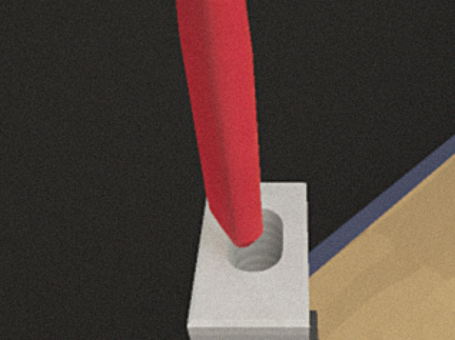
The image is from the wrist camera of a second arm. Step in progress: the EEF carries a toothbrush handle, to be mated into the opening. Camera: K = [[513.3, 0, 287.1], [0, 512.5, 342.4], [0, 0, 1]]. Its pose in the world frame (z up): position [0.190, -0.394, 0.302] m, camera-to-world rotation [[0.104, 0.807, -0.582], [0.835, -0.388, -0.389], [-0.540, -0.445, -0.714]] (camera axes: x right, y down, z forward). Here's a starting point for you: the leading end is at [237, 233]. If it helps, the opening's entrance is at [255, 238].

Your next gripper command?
Roll the toothbrush handle 30.4° clockwise, as seen from its rear end. Move the toothbrush handle 3.6 mm right and 5.2 mm away from the camera. Then guide it straight in.

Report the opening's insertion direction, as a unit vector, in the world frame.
[0.00, -0.53, -0.84]

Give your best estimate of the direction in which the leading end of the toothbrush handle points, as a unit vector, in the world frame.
[0.00, -0.53, -0.84]

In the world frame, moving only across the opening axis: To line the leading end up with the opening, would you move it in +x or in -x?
-x

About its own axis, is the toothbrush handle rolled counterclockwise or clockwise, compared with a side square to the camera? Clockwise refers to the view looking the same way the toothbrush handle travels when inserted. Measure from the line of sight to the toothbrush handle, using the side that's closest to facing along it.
counterclockwise
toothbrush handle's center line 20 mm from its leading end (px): [226, 144]
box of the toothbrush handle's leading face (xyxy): [221, 219, 253, 247]
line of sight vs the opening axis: 47.4°
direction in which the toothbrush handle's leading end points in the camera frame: [0.01, 0.58, 0.81]
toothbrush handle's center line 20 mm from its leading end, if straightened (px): [226, 144]
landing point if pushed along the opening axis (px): [240, 256]
